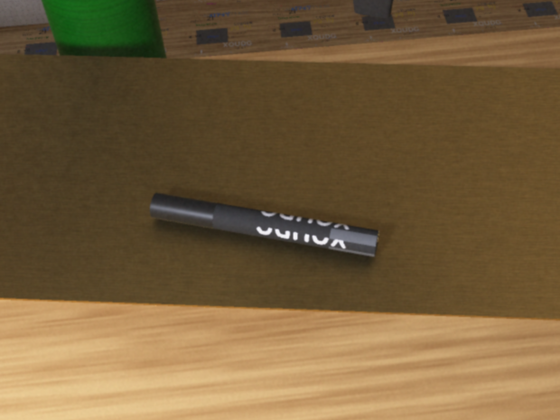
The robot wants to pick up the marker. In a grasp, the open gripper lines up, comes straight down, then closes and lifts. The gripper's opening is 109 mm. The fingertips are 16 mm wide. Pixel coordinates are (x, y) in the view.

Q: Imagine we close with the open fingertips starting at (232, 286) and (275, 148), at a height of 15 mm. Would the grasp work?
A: No.
